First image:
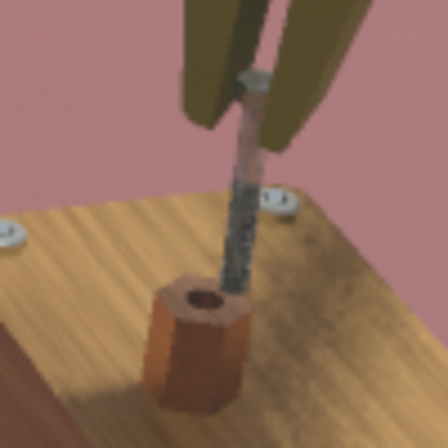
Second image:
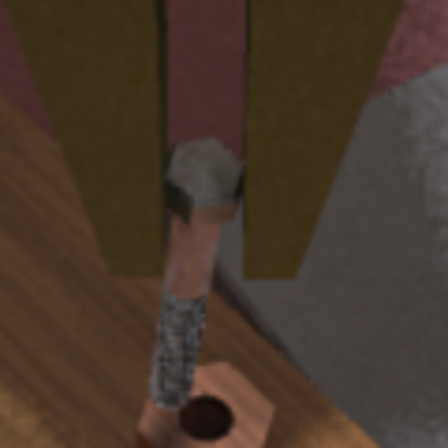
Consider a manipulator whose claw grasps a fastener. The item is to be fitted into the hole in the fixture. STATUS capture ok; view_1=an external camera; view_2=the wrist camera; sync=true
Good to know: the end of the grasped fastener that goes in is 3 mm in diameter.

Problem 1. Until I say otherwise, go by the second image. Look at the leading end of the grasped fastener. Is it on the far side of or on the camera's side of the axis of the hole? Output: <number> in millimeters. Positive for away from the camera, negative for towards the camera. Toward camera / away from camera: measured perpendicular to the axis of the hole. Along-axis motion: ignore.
0.2

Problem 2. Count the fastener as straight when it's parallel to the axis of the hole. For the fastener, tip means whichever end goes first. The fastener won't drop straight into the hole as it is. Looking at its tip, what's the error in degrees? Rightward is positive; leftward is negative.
-2°

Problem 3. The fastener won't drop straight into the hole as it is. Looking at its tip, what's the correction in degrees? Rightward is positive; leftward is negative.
+2°
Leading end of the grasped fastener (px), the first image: [233, 288]
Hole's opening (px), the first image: [204, 299]
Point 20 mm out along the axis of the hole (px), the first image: [235, 119]
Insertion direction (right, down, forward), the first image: [-0.18, 0.92, 0.36]
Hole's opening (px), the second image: [206, 418]
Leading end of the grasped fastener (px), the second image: [169, 392]
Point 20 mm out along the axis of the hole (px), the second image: [230, 232]
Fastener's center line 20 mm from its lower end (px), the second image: [200, 200]
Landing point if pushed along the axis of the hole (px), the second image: [167, 411]
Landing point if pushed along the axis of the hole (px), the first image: [229, 309]

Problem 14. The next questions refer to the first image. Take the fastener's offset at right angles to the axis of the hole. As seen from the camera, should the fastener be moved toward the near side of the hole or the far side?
far
